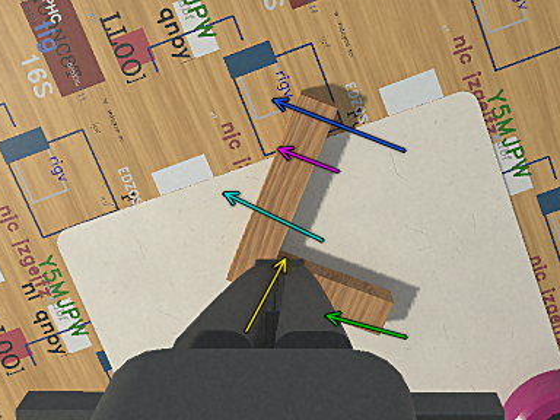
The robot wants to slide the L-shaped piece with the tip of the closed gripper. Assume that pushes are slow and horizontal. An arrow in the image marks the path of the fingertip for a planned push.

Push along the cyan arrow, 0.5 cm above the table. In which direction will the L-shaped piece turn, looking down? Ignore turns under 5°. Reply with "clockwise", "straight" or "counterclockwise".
straight

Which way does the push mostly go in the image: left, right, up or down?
left
